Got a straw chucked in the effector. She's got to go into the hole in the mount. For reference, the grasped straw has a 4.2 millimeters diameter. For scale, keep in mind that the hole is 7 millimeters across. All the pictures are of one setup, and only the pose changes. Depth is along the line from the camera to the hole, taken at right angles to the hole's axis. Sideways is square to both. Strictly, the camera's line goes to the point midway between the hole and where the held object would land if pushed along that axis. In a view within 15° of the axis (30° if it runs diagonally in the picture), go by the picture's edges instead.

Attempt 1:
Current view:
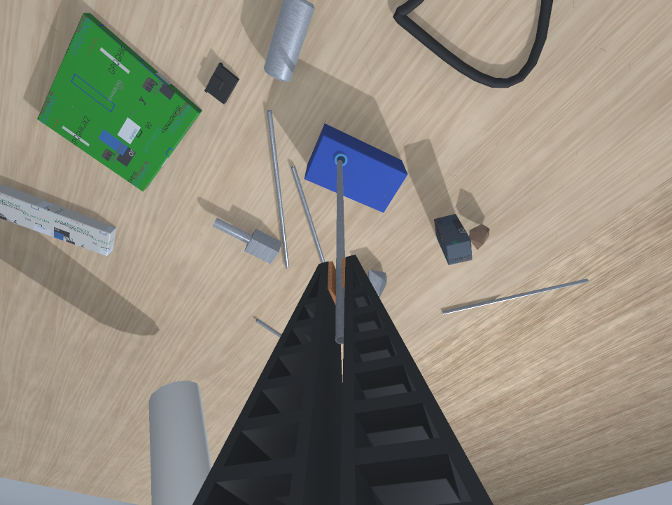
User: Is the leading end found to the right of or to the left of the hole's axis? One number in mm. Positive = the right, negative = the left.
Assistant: -1
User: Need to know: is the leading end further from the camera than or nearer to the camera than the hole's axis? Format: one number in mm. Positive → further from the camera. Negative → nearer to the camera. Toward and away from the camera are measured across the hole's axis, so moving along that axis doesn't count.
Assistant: -2
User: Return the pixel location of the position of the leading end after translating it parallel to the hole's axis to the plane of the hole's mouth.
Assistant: (339, 157)

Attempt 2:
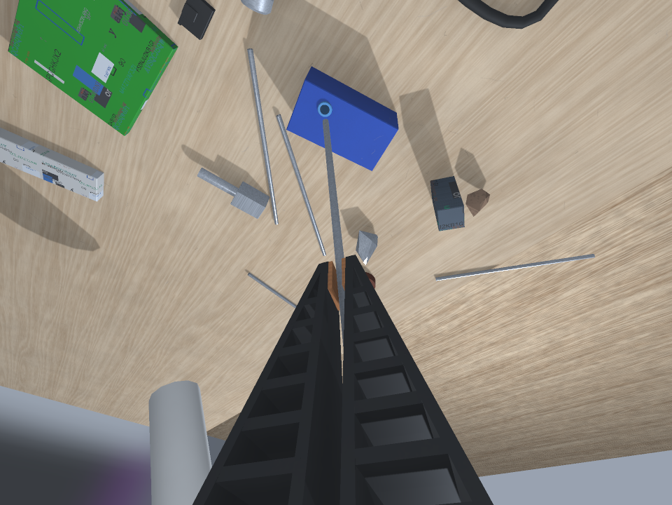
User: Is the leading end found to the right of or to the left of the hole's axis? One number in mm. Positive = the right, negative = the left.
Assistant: 3
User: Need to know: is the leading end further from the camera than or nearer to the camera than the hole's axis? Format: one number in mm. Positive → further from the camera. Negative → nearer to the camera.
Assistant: 1
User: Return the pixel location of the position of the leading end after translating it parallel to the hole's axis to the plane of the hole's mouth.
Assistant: (327, 112)

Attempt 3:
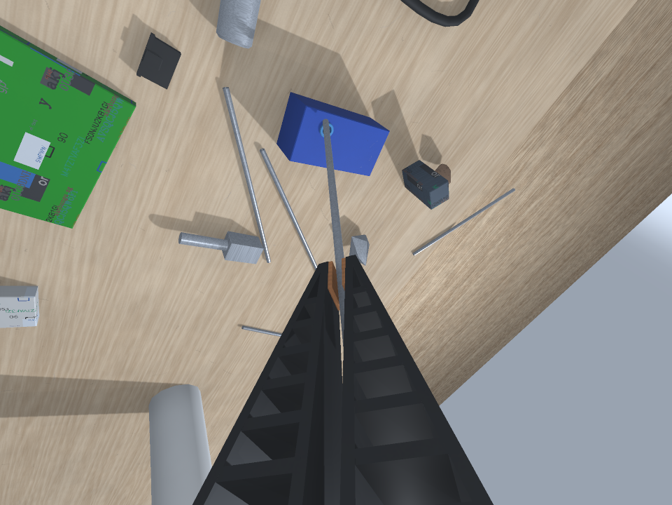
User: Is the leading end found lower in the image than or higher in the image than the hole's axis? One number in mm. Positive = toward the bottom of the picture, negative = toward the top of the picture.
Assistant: -4
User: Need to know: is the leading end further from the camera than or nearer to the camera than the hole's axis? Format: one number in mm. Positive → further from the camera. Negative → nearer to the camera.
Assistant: -8
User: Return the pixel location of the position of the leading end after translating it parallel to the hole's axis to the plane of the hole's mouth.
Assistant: (323, 119)

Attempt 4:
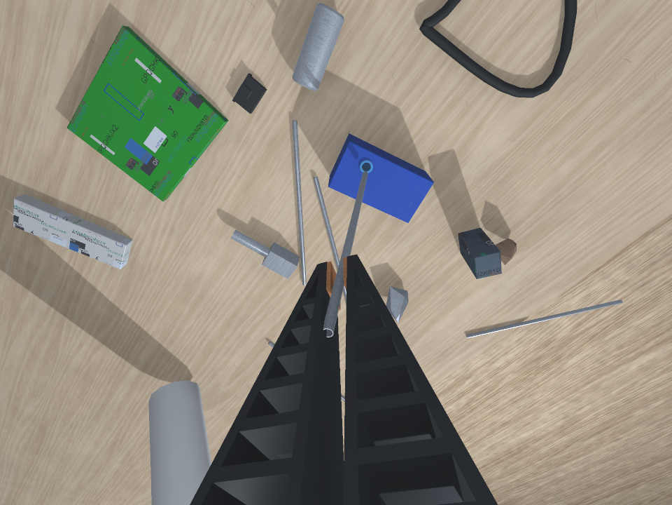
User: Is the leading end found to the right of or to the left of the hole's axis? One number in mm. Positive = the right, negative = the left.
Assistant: -2
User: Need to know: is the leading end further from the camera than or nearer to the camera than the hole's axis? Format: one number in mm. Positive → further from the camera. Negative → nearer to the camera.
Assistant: 3
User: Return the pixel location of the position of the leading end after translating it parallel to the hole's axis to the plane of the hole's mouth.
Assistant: (364, 171)

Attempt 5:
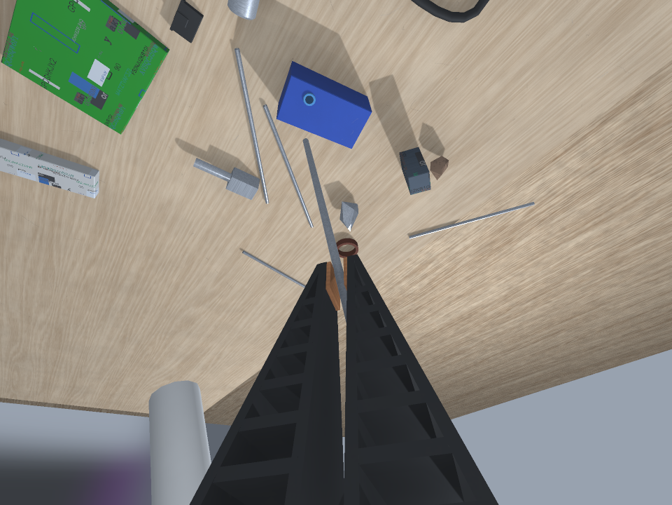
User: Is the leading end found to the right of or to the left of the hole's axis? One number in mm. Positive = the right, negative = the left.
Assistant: -3
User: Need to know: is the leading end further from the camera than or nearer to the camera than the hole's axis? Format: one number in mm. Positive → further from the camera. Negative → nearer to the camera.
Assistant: 1
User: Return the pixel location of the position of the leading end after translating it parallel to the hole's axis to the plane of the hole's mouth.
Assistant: (305, 101)

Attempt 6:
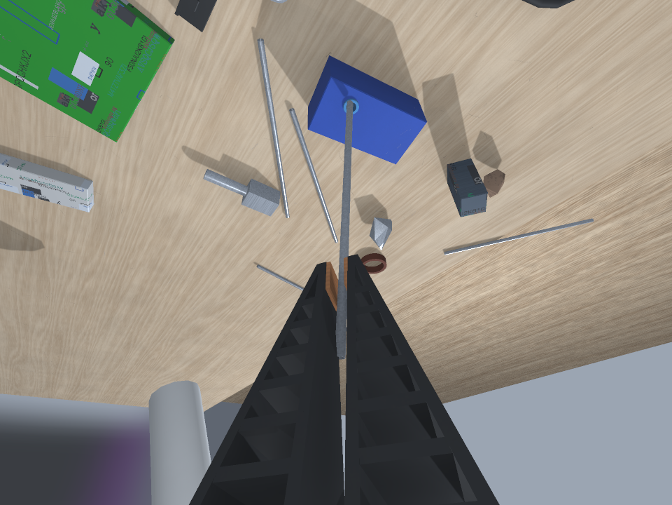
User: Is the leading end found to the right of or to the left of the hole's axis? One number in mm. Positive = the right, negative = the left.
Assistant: 0
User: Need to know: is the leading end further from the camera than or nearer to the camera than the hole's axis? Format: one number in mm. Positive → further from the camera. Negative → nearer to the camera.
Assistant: -4
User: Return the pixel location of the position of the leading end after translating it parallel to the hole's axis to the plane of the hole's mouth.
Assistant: (349, 101)
